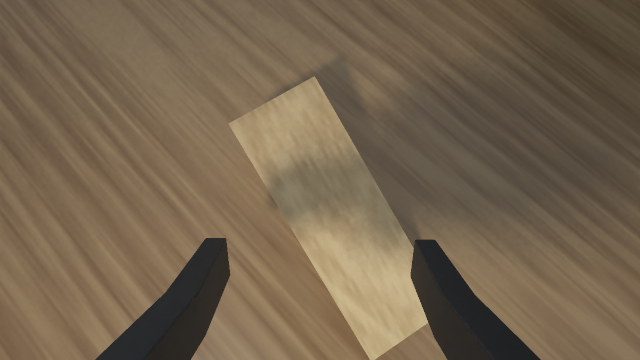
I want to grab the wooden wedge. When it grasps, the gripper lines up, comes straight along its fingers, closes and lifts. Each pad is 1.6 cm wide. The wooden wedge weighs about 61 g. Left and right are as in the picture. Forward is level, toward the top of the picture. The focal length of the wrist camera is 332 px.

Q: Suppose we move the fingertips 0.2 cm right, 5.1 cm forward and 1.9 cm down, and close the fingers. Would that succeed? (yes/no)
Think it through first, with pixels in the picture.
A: Open fingertips: [250, 142] and [397, 143]
Their height above the table: 2.5 cm
Way in: a finger hits the wooden wedge at [246, 153].
Answer: no

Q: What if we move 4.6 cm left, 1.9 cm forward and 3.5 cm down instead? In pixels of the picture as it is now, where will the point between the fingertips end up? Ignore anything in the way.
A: [225, 216]
